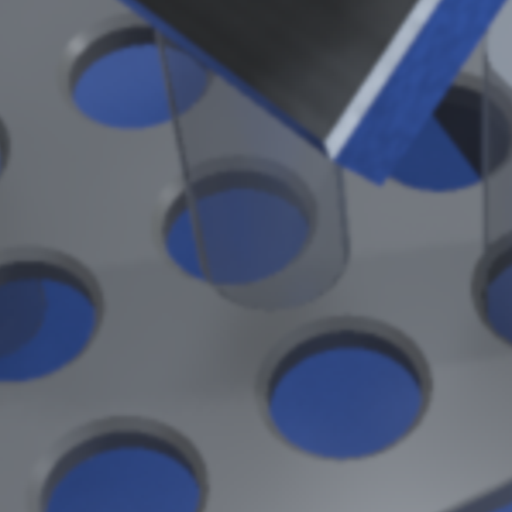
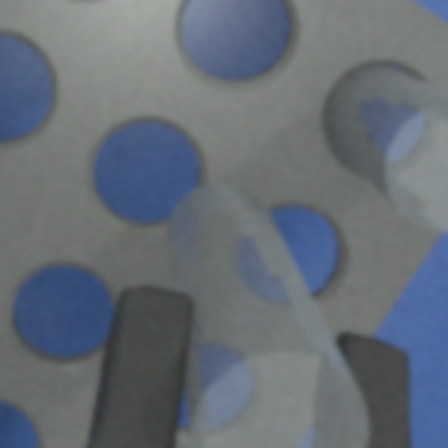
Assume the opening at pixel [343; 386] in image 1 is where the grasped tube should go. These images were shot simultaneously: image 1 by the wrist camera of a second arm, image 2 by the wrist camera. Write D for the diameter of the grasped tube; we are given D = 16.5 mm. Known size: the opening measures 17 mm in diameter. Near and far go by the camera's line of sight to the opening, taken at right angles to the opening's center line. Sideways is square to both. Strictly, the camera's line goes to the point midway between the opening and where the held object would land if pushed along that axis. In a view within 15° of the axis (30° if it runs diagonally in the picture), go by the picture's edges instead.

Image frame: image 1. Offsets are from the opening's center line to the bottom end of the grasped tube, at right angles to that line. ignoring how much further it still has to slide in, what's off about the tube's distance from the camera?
it's too far
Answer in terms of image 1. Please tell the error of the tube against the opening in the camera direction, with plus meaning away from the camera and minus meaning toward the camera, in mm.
+13 mm
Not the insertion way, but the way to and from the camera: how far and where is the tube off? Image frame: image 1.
13 mm too far from the camera
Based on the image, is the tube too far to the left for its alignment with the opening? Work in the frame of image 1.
Yes
